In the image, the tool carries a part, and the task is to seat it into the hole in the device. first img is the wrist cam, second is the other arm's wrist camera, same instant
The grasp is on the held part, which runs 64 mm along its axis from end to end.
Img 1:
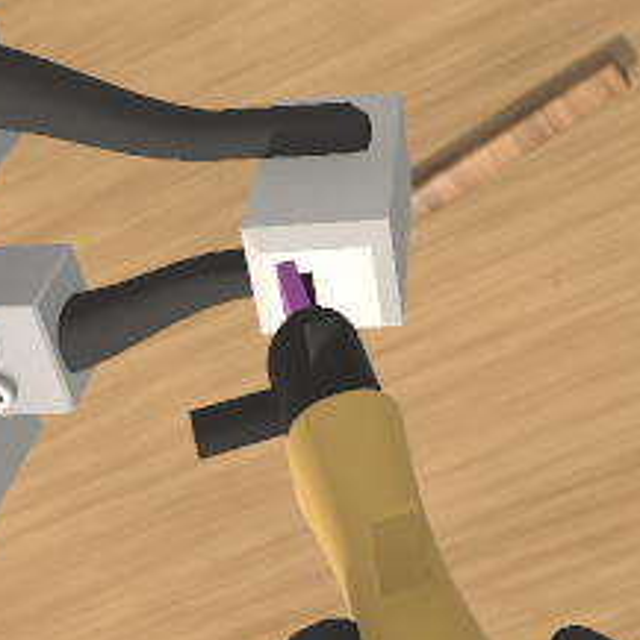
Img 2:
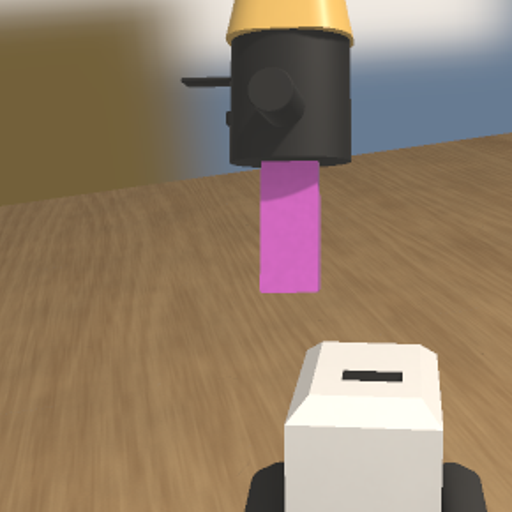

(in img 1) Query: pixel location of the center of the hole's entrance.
(306, 294)
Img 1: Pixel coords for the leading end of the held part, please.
(288, 284)
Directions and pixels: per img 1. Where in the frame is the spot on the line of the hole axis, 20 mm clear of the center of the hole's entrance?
(280, 440)
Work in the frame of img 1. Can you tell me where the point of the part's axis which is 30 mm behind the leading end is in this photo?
(367, 507)
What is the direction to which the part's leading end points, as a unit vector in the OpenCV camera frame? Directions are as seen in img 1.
[-0.34, -0.40, 0.85]
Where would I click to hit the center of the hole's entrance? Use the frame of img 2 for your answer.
(372, 376)
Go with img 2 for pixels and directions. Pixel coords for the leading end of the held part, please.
(290, 292)
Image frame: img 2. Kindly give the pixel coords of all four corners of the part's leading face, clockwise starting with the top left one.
(259, 293), (263, 292), (320, 291), (318, 292)
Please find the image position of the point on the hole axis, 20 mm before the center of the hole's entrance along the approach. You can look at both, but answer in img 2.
(375, 169)
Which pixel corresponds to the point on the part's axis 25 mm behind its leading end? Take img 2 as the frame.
(290, 36)
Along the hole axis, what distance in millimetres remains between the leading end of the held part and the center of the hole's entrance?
8 mm
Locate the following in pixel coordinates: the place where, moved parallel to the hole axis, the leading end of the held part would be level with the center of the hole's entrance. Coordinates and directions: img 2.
(290, 371)
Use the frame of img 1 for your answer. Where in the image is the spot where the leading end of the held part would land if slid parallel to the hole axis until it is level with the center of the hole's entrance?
(298, 233)
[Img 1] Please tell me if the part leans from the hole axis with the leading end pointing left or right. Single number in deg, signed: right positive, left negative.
-17.2
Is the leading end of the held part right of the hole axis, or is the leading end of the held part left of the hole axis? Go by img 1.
left
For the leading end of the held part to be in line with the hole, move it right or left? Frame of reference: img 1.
right
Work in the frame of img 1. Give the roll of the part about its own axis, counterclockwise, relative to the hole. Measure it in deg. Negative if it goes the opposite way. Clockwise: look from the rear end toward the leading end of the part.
-0.2
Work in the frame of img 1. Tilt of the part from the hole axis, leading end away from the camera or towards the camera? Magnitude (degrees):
away, 8.1 deg
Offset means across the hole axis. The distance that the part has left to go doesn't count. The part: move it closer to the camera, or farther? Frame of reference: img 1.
Farther
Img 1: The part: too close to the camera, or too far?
Too close
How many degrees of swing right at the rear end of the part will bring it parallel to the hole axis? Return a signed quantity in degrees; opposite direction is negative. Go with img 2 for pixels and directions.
0.7
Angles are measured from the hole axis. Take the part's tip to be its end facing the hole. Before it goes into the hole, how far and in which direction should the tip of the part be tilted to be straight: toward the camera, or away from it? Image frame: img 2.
19.0° away from the camera
